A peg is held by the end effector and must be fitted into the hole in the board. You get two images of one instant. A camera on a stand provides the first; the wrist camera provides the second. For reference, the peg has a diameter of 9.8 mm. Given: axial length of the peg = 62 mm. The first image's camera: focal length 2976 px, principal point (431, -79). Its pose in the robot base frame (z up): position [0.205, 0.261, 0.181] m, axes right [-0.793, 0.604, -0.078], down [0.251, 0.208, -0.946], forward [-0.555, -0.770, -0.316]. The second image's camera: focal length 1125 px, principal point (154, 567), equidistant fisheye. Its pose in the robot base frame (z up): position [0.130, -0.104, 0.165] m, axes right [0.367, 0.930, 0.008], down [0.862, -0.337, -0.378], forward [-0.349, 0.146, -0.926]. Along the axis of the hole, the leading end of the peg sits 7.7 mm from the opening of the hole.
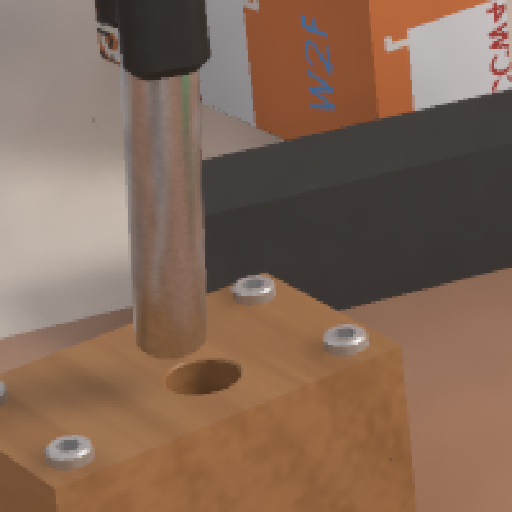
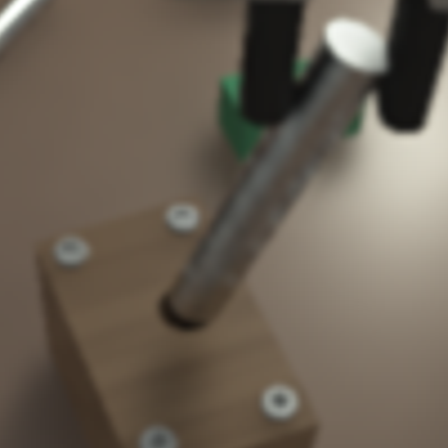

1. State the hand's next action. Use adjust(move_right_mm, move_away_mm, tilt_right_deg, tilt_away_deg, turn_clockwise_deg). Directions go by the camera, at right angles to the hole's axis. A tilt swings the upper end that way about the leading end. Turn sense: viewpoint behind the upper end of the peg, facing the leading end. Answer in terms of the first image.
adjust(3.6, 1.8, -3, 18, 0)
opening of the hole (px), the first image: (202, 375)
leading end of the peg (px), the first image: (170, 333)
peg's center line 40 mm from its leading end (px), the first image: (160, 100)
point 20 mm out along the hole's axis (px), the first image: (187, 240)
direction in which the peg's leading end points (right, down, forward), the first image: [-0.02, 0.81, 0.59]
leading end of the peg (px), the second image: (195, 299)
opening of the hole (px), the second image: (186, 307)
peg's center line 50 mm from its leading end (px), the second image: (321, 104)
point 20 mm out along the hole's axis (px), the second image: (190, 238)
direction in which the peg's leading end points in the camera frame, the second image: [-0.32, 0.37, 0.87]
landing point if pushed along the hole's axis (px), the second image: (194, 324)
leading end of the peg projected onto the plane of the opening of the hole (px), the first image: (176, 385)
